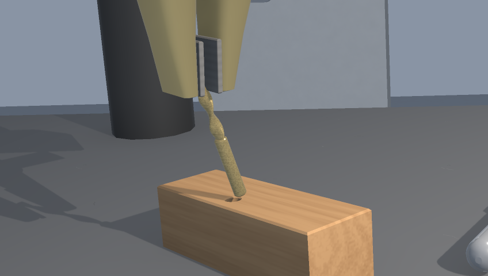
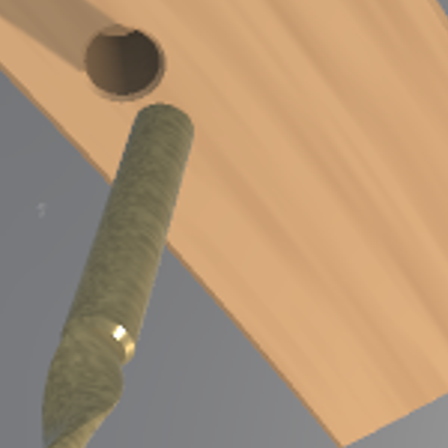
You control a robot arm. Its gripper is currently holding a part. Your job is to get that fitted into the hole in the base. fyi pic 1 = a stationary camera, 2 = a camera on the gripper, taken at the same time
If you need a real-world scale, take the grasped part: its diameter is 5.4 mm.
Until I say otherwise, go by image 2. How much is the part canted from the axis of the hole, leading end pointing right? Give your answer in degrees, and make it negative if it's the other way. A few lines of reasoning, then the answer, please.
Leading end at (165, 124)
30 mm back along its center line: (85, 382)
If it were straight, that would be at (199, 334)
The difference has a component of 121.2 px left
At about 14.93 px/mm, that's 121.2 / 14.93 = 8.1 mm
Its tail end leans asin(8.1 / 30) = 16° that way, so its leading end points right
=> 16
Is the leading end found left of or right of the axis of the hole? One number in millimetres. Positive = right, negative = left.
2.9
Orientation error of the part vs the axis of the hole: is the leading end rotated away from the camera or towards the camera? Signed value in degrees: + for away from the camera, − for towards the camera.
-8
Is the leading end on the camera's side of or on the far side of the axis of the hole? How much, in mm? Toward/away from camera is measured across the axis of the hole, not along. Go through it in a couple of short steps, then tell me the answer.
Image 2: leading end at (165, 124), hole at (122, 63)
Image 1: leading end at (240, 194), hole at (232, 199)
Let g be the gap along the axis, d the offset away from image 2's camera, and s the offset to the right in image 2
s ≈ 2.9 mm
In image 2 it looks 5.7 mm out along the axis: 0.4 g + 0.92 d - 0.03 s = 5.7
In image 1 it looks 1.8 mm out along the axis: 0.95 g - 0.3 d + 0.04 s = 1.8
Solving: g = 3.3 mm, d = 4.9 mm
=> far side, 4.9 mm
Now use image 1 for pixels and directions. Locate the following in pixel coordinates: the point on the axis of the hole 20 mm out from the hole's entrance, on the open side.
(229, 153)
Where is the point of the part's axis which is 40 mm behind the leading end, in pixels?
(209, 109)
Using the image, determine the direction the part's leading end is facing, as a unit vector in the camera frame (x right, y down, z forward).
[0.31, 0.87, 0.38]
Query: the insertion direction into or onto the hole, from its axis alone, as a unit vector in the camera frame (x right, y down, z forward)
[0.07, 0.97, 0.22]
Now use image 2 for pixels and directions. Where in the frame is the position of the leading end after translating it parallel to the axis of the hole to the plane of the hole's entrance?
(162, 108)
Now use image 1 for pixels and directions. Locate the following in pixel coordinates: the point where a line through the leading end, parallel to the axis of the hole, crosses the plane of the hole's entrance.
(241, 201)
